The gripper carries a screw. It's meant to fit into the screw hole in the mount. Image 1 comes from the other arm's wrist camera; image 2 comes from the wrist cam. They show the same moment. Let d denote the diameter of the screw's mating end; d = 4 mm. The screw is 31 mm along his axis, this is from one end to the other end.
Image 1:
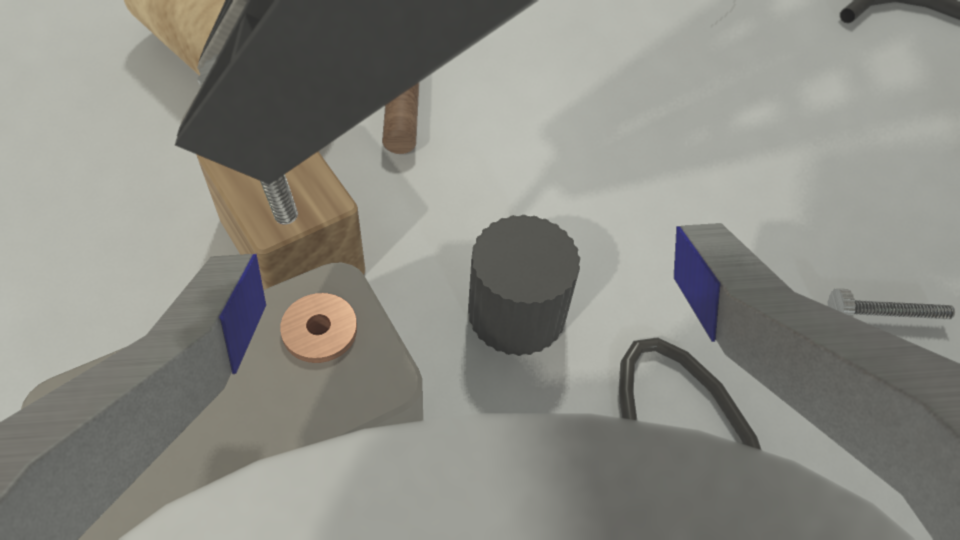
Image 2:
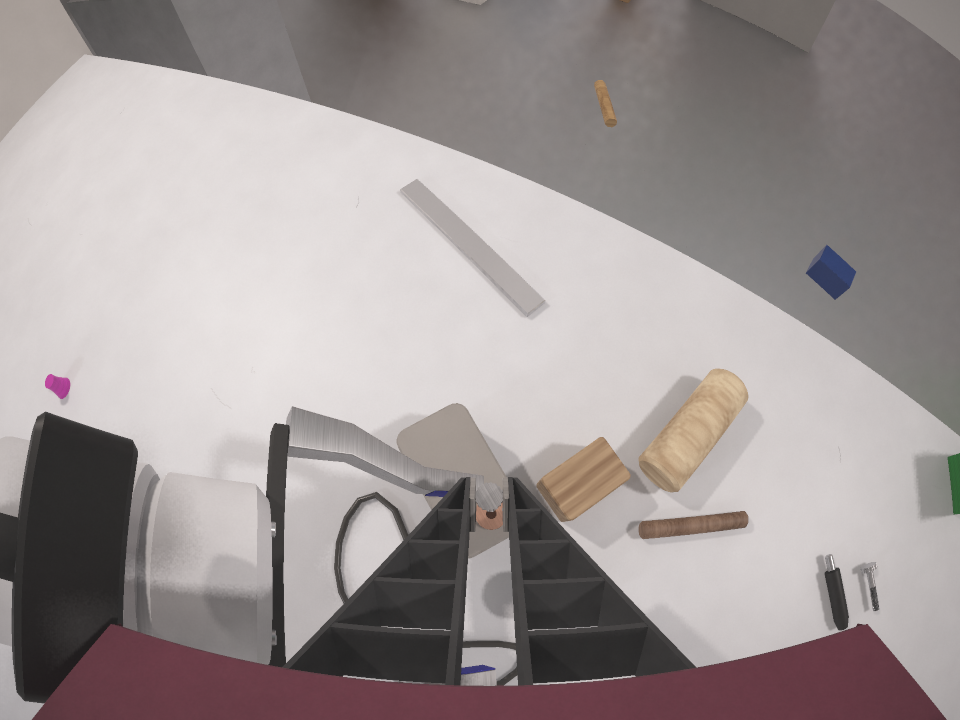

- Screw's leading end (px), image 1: (286, 215)
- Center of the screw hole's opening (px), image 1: (318, 324)
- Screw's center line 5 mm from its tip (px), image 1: (279, 196)
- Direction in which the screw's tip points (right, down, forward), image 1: [0.01, 0.55, 0.84]
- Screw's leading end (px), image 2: (491, 507)
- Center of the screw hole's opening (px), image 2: (491, 513)
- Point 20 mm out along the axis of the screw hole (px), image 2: (491, 511)
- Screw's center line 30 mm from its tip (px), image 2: (489, 496)
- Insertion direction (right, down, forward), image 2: [0.00, 0.35, 0.94]
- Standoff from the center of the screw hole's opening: 35.6 mm
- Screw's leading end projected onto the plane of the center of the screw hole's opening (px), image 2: (490, 511)
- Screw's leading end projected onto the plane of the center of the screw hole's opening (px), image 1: (313, 325)
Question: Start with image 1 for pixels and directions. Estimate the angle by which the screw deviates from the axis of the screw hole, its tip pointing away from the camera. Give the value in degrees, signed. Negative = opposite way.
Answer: 0.2
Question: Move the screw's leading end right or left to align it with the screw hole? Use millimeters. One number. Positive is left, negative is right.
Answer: -1.0
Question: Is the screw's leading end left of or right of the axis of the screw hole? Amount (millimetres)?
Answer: Left, 1.0 mm
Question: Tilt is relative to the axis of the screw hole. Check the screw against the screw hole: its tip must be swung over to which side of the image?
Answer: Left
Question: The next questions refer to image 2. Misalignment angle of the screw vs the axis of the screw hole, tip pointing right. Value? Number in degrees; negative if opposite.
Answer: 1.4
